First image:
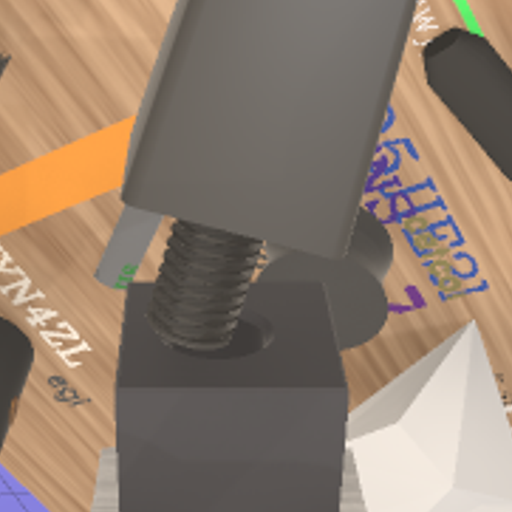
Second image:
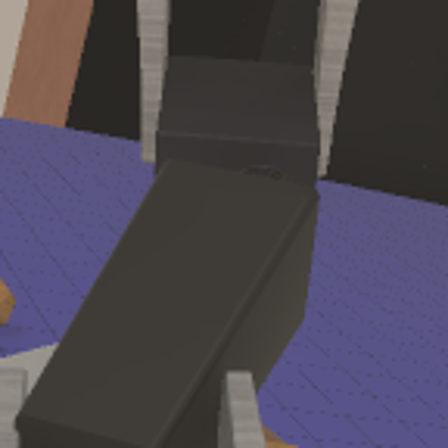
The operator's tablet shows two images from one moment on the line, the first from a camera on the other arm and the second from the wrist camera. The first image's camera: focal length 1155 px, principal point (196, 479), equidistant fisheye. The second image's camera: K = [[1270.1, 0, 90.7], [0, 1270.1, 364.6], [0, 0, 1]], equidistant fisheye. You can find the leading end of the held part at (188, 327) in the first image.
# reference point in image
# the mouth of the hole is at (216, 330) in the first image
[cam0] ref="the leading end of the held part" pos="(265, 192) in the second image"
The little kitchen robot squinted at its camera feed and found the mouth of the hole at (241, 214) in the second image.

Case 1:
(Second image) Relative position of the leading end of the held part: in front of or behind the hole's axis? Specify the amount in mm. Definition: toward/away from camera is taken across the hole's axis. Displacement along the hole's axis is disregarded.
5.9 mm in front

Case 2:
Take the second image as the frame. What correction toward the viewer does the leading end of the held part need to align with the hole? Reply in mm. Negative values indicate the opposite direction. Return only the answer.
-5.9

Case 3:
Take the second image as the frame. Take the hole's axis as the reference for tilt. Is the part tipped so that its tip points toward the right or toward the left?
Its tip points toward the right.

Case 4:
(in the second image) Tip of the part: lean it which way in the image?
Left

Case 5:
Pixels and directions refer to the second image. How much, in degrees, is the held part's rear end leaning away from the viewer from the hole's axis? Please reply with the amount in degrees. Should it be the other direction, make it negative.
-2
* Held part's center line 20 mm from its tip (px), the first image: (240, 160)
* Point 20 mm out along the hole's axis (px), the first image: (218, 166)
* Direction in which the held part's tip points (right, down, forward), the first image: [-0.27, 0.78, 0.56]
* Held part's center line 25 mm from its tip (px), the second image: (217, 271)
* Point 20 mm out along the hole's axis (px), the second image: (240, 282)
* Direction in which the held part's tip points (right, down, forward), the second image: [0.37, -0.54, 0.76]
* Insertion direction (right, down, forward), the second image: [0.11, -0.58, 0.80]
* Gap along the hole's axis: 3.7 mm
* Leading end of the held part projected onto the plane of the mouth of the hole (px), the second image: (265, 181)
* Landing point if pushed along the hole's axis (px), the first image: (188, 356)

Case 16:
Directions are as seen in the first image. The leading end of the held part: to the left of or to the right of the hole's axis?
Left
